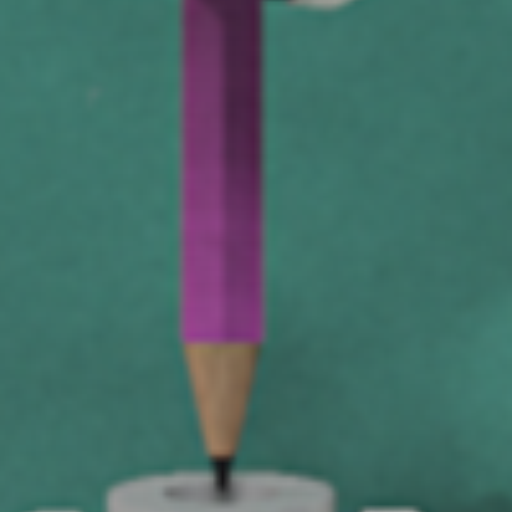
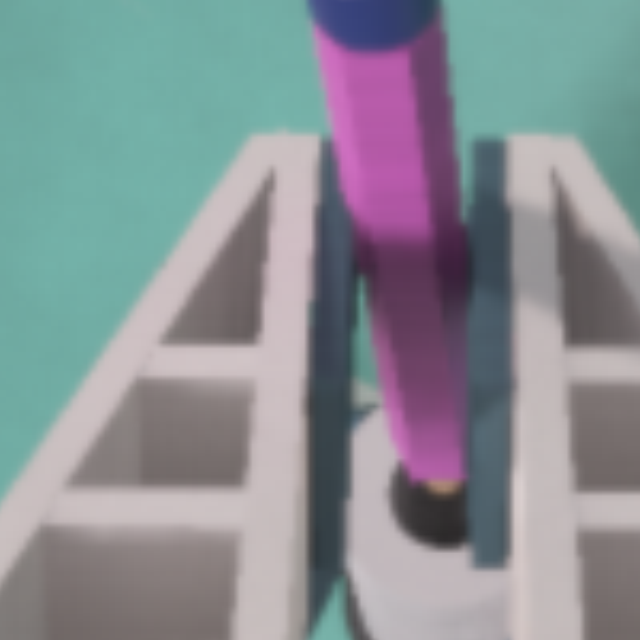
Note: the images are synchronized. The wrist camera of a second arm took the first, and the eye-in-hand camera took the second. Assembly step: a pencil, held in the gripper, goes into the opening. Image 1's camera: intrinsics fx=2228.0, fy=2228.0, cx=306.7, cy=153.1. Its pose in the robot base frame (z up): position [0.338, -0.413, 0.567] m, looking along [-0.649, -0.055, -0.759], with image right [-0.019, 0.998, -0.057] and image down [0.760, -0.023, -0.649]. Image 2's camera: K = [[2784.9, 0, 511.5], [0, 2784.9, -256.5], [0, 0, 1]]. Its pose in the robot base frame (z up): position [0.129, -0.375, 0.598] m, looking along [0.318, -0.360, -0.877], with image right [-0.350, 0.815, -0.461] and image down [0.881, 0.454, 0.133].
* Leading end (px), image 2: [446, 492]
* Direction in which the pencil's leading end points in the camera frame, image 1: [0.00, 1.00, 0.03]
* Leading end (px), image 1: [222, 490]
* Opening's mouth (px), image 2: [446, 492]
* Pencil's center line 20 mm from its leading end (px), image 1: [222, 227]
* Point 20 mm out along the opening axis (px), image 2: [431, 398]
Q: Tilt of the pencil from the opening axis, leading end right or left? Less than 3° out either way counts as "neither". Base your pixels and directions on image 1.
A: neither
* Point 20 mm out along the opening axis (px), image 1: [220, 229]
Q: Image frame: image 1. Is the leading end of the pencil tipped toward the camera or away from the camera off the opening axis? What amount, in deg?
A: Toward, 0.2°
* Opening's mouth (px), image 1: [221, 492]
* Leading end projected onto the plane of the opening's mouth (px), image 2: [447, 492]
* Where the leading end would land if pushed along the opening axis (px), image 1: [222, 492]
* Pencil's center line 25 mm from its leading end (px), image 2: [429, 372]
